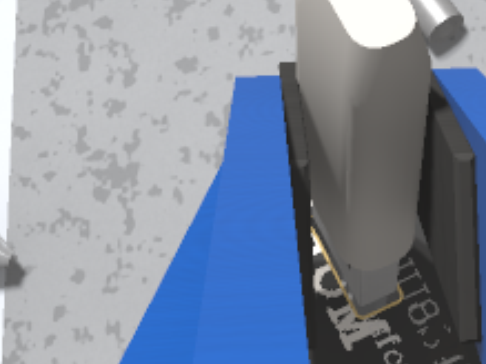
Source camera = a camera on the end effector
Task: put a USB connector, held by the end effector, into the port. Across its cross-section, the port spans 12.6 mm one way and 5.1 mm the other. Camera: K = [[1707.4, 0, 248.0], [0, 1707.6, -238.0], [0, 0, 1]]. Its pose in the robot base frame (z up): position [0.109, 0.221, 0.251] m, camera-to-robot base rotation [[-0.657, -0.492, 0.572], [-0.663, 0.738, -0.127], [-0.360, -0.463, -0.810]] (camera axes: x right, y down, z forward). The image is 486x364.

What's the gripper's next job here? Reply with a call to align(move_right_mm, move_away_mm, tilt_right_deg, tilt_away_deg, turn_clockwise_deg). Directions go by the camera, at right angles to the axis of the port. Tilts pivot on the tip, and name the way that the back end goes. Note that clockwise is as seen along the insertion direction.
align(0.1, -0.2, 0, 0, 0)

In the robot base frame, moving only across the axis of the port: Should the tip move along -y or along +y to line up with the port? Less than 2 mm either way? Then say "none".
none

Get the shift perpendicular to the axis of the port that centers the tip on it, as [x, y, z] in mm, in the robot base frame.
[-0.3, 0.1, 0.0]

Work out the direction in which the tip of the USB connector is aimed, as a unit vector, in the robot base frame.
[0.11, 0.35, -0.93]

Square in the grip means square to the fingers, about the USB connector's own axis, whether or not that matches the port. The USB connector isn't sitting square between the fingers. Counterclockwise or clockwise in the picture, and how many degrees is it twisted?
Counterclockwise, 23°

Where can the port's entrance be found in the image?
(354,257)

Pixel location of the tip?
(353,251)

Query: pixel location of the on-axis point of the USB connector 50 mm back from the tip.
(362,11)

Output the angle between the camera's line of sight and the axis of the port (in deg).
24°

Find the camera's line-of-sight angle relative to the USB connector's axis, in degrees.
24°

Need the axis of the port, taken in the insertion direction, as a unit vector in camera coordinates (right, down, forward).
[0.03, 0.64, 0.77]

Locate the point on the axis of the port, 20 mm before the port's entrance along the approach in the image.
(358,175)

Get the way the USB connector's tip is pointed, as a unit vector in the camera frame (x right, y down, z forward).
[0.03, 0.64, 0.77]

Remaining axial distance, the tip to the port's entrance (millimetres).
1.0 mm

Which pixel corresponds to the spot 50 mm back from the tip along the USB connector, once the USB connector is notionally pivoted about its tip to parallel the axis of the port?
(364,10)

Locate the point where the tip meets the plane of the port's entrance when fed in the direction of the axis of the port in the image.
(353,255)
